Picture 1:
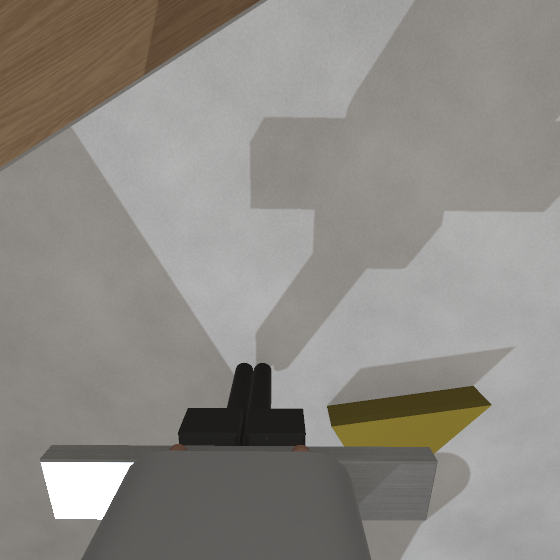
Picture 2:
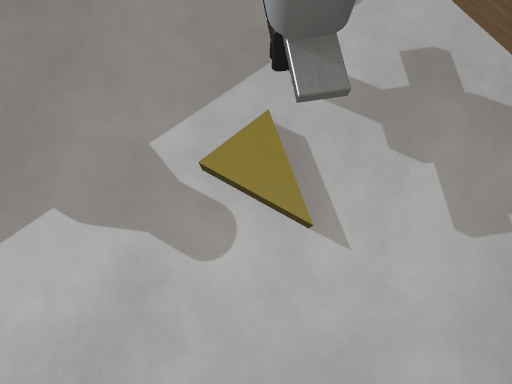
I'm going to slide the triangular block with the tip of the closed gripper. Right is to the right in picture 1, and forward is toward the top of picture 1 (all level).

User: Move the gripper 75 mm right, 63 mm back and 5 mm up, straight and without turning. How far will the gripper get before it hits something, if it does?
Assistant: About 36 mm

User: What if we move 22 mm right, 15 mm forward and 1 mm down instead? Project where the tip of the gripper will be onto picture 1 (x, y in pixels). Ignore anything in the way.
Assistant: [303, 351]
